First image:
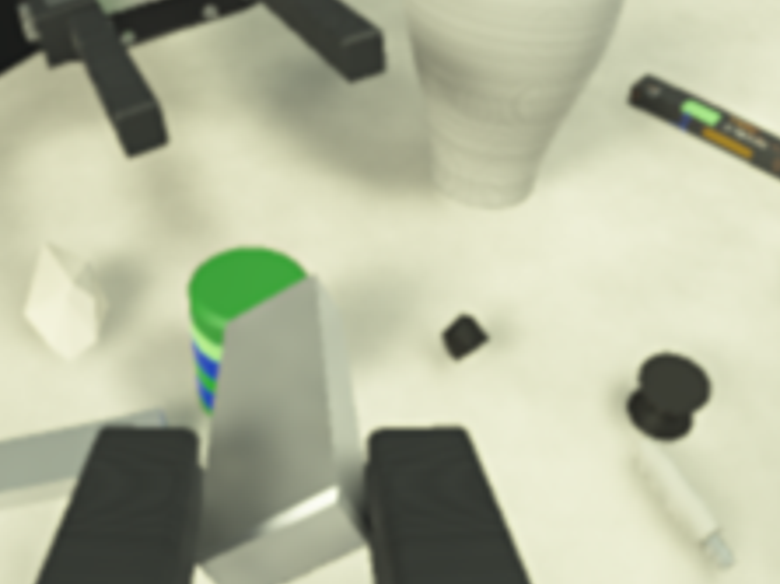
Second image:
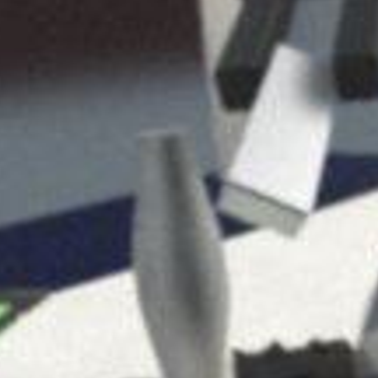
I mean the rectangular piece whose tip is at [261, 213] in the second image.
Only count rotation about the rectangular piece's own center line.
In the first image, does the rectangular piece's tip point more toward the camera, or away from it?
Away

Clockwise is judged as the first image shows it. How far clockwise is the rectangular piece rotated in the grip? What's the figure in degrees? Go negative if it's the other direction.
-32
